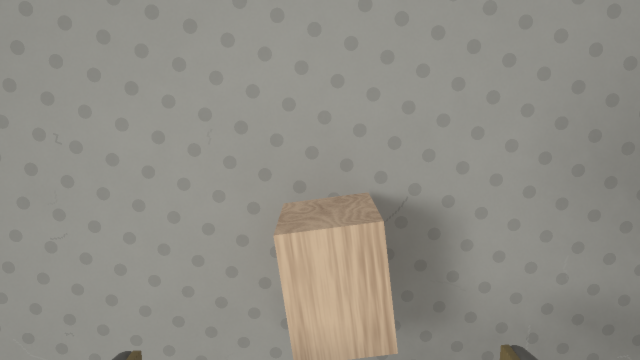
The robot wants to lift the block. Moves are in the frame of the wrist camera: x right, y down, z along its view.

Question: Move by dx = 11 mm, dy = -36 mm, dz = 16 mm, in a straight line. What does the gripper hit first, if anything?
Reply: Nothing
